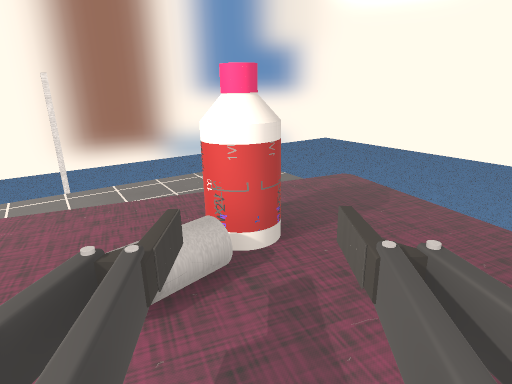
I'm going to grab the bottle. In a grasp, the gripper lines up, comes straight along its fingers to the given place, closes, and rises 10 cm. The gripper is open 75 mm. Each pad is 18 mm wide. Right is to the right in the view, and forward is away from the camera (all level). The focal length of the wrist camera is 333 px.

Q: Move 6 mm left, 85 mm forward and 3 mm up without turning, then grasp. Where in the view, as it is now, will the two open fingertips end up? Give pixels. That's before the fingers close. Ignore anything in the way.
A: (198, 176) and (301, 174)

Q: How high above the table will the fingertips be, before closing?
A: 59 mm

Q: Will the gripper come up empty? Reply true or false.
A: true
